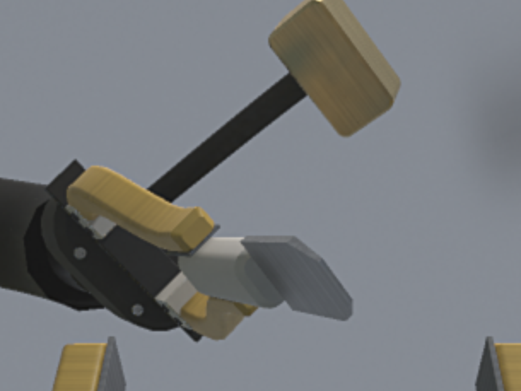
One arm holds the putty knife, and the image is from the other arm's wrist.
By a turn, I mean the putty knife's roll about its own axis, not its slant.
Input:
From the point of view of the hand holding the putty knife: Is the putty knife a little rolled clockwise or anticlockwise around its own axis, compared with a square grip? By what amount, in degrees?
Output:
anticlockwise, 4°
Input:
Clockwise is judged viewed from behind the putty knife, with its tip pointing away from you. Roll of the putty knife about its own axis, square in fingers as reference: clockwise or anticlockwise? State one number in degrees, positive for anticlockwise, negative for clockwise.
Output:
4
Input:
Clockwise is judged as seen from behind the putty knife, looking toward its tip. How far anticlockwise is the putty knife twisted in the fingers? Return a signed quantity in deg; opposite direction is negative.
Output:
4
